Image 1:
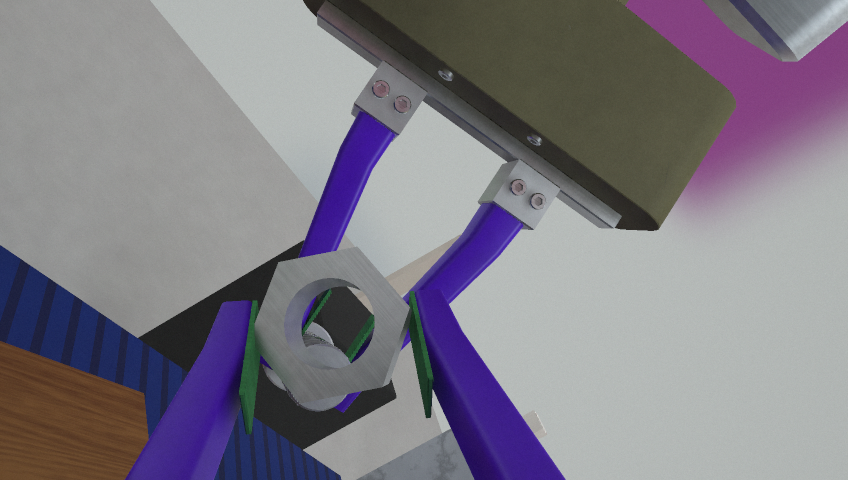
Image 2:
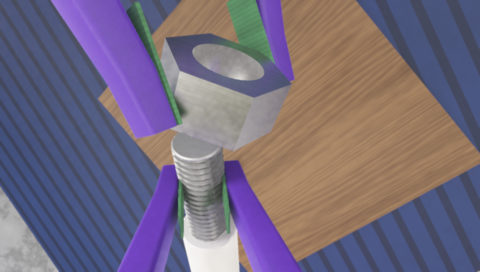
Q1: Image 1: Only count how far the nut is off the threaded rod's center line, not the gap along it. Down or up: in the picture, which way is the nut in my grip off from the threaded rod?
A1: up
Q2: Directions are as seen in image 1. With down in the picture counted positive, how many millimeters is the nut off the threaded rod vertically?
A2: -16.1 mm
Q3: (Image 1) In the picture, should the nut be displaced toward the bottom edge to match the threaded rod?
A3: Yes
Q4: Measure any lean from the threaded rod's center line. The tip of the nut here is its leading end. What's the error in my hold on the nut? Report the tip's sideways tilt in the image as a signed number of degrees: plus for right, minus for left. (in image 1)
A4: 19°
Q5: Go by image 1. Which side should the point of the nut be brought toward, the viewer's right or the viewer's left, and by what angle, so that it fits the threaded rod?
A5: The viewer's left, 19°
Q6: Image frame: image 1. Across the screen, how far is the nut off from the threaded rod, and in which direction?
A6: 1.8 mm to the right
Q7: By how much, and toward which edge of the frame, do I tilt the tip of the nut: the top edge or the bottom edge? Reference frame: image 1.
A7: 7° toward the top edge
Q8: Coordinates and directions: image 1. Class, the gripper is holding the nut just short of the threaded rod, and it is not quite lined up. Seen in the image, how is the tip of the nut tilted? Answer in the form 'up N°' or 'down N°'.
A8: down 7°
